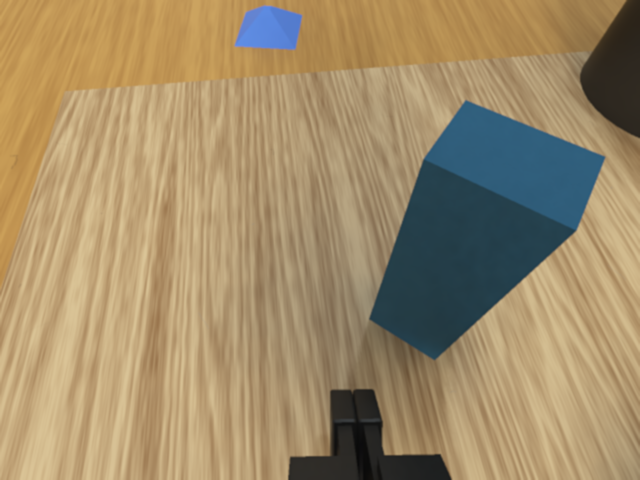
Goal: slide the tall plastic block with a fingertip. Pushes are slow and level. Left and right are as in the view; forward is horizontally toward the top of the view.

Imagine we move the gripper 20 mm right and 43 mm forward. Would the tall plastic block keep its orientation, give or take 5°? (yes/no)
no
